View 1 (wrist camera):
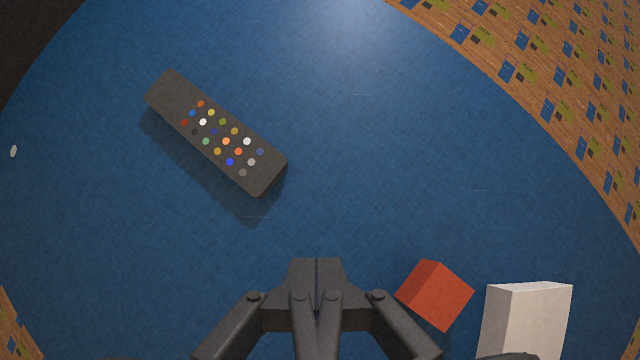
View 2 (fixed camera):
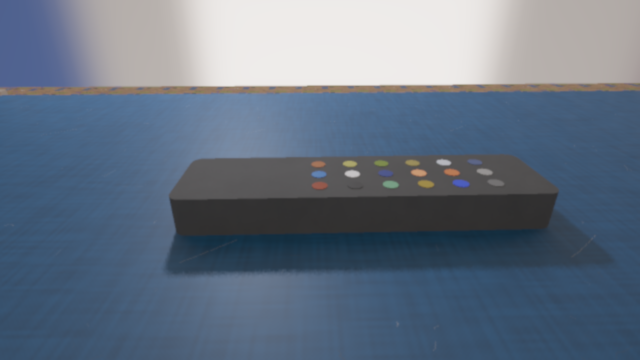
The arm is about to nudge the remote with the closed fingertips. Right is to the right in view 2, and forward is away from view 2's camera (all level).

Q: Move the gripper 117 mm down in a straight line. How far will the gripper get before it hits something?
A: All the way
